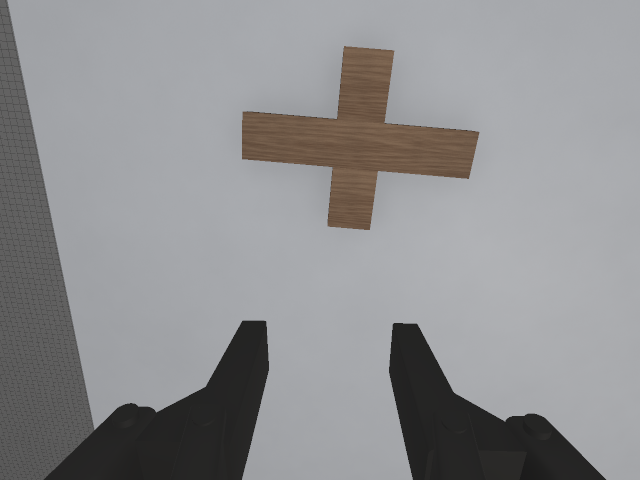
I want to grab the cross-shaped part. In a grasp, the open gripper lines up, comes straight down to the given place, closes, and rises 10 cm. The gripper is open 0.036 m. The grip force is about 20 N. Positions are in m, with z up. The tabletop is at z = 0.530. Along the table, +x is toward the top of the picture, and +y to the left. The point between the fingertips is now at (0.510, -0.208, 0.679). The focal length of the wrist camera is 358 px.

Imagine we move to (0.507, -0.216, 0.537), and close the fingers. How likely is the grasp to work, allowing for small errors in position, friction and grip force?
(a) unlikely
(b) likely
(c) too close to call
c
